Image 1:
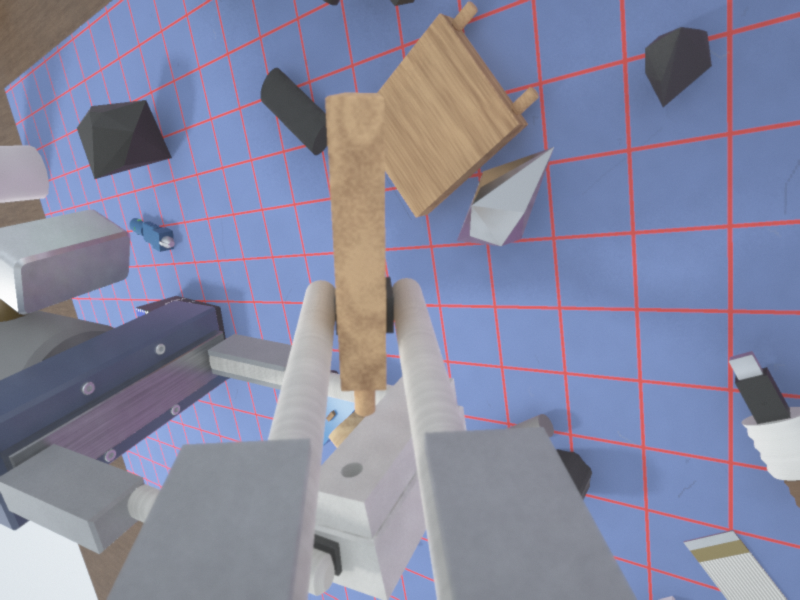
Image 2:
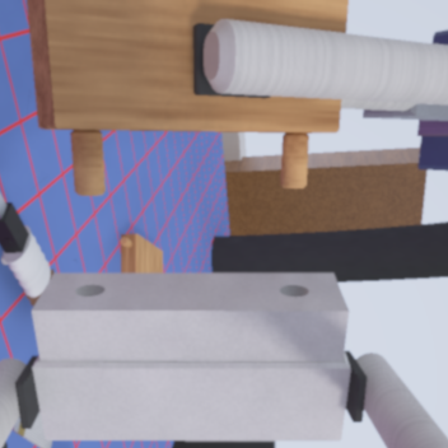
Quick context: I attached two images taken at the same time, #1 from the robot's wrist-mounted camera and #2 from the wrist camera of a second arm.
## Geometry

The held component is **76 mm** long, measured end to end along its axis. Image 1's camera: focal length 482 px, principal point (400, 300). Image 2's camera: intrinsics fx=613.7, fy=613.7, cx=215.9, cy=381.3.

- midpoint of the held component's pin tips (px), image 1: (366, 366)
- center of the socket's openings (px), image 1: (388, 425)
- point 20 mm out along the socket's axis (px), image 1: (377, 369)
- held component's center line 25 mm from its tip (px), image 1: (364, 290)
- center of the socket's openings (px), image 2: (192, 290)
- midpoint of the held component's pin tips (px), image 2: (200, 191)
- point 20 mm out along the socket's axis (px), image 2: (189, 197)
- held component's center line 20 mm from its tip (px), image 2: (199, 76)
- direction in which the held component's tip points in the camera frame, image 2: [-0.01, 0.93, 0.36]
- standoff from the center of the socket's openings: 21.9 mm
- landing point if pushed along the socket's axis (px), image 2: (201, 295)
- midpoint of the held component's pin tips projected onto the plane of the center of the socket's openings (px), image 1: (378, 428)

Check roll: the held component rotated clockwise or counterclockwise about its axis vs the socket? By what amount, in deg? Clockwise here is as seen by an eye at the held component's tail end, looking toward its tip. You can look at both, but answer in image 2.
29.4° counterclockwise

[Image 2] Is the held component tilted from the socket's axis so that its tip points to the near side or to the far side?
near side

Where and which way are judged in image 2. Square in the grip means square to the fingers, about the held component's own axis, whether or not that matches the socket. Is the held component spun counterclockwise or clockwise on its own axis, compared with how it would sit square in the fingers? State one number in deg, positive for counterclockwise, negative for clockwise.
-1.6

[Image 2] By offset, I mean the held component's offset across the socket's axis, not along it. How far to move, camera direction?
2.4 mm away from the camera.

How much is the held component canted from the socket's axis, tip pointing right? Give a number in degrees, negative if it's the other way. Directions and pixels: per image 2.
-0.7

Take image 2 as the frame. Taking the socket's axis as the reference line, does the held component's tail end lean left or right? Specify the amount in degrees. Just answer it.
0.7° right

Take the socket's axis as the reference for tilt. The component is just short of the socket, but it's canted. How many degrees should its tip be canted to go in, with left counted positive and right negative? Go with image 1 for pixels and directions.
-8.6°

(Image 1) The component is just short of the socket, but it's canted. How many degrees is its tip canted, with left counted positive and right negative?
+8.6°
